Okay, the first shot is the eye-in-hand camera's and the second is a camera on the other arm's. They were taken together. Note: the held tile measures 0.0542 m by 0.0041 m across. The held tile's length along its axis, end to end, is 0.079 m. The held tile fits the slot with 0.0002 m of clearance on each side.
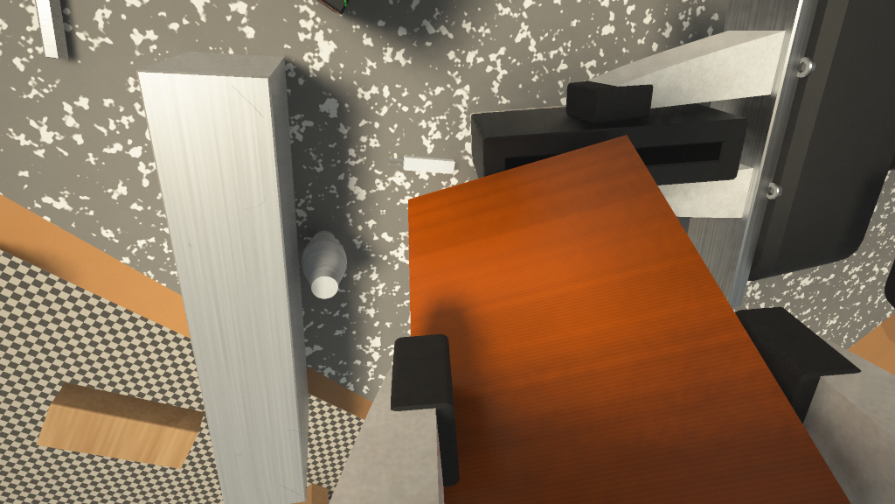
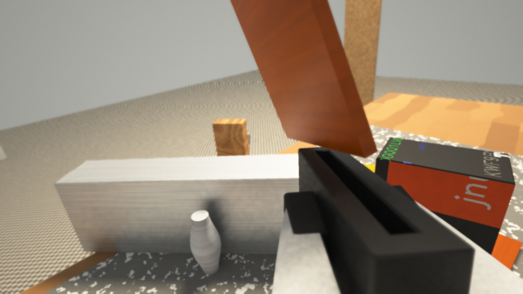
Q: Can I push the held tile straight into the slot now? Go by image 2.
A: Not yet. Tilt the held tile's rear end 19° right and 6° away from the camera, pivoting on its leading end. Turn it 15° clockwise, as seen from its rear end. Move the held tile 8 mm right and 25 mm towards the camera. Then guide it straight in.

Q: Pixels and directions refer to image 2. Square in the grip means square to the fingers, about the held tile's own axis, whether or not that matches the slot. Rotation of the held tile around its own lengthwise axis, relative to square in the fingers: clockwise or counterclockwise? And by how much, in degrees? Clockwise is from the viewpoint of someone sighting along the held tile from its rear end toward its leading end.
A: 15° counterclockwise
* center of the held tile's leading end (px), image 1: (514, 174)
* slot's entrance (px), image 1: (614, 159)
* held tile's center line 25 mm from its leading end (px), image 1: (534, 247)
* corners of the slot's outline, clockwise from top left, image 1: (506, 159), (723, 142), (719, 160), (506, 176)
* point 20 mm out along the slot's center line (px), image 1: (648, 184)
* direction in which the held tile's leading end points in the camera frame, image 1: [-0.07, -0.72, 0.69]
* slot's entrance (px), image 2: (348, 176)
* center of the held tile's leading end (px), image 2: (320, 143)
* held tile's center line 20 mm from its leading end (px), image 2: (299, 89)
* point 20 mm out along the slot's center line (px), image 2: (349, 98)
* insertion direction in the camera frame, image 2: [0.06, 0.97, 0.23]
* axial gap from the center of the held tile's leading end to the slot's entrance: 3 mm
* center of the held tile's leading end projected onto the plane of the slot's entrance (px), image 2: (320, 151)
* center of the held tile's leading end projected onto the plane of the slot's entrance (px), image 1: (512, 170)
